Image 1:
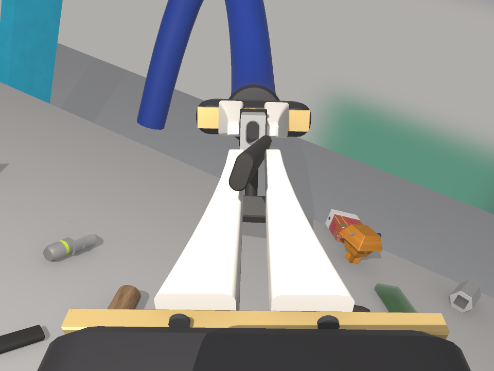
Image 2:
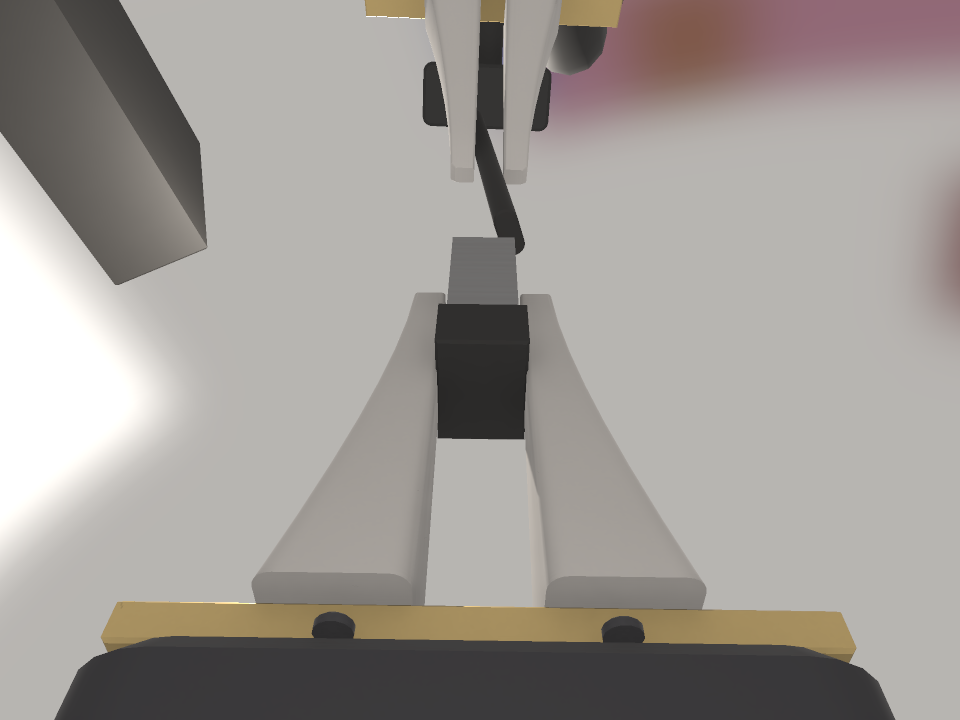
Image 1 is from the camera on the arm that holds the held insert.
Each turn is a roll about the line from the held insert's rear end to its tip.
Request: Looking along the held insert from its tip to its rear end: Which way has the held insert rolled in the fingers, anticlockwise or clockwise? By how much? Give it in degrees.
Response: Anticlockwise, 20 degrees

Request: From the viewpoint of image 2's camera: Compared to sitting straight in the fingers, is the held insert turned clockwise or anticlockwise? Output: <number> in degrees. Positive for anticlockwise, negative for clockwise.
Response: 20

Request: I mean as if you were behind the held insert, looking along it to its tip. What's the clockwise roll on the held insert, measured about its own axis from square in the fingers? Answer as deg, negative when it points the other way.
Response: 20
